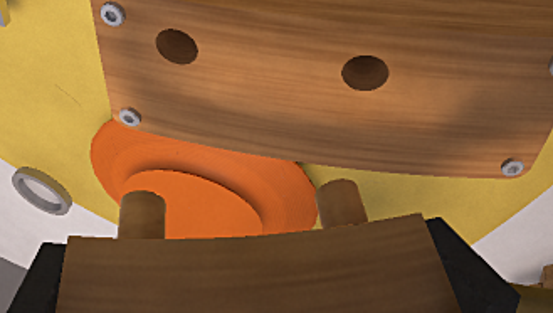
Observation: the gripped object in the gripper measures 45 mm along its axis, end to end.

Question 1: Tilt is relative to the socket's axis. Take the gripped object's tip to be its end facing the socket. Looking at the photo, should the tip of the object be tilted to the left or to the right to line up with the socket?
To the right.
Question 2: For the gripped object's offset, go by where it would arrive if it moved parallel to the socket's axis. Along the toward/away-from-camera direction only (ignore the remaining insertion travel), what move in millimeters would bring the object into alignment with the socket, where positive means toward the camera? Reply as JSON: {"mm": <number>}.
{"mm": 21.1}
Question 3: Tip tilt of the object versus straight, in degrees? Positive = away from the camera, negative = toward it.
+5°
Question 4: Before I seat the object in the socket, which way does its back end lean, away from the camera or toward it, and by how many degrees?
Toward the camera, by 5 degrees.
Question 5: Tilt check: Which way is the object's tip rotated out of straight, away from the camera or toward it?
The tip is rotated 5° away from the camera.
